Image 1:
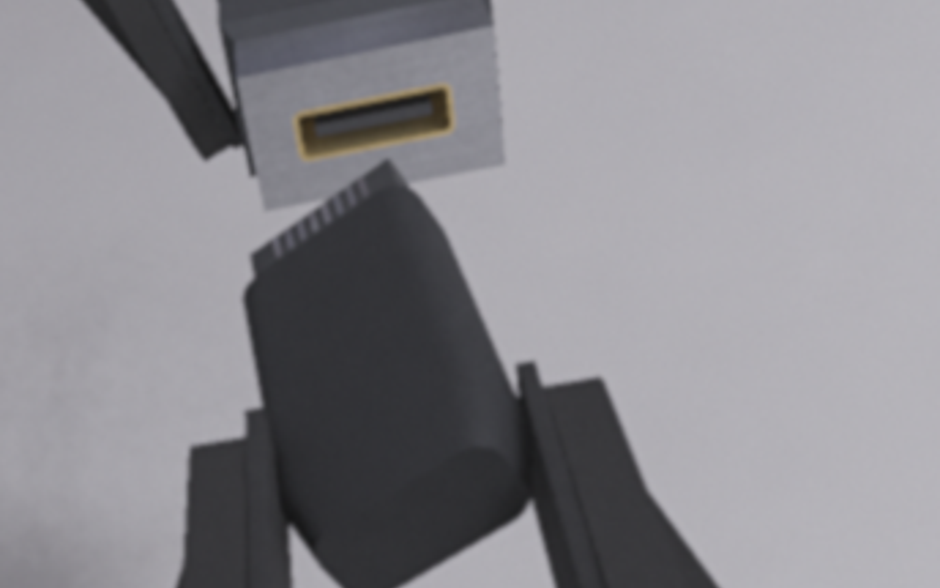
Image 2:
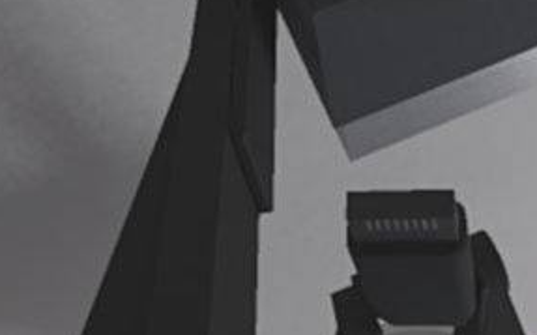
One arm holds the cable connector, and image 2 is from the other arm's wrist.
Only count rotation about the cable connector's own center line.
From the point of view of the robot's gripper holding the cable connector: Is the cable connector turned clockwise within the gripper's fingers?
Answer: No
